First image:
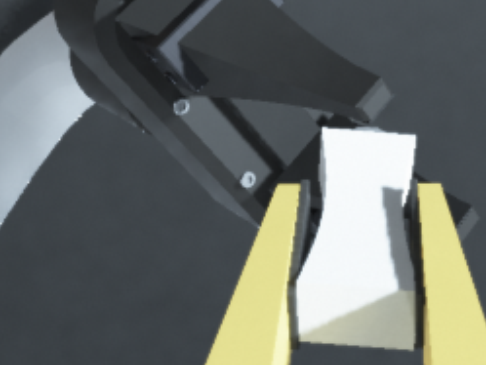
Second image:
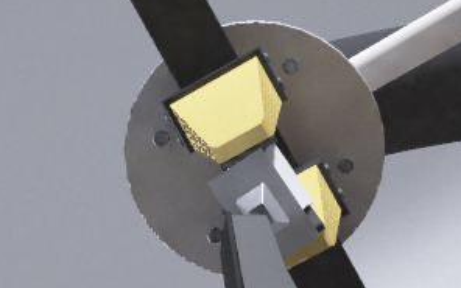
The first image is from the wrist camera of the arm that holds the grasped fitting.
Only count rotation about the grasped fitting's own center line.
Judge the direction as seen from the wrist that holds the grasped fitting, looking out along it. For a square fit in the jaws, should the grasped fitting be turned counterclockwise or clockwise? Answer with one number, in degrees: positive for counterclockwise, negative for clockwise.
5
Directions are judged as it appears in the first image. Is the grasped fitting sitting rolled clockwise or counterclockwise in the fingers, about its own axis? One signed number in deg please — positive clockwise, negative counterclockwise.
5
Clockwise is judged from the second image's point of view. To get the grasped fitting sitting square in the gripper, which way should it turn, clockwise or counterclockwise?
Clockwise
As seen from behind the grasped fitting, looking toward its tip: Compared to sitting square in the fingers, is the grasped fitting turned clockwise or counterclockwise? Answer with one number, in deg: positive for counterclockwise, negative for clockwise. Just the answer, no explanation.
-5
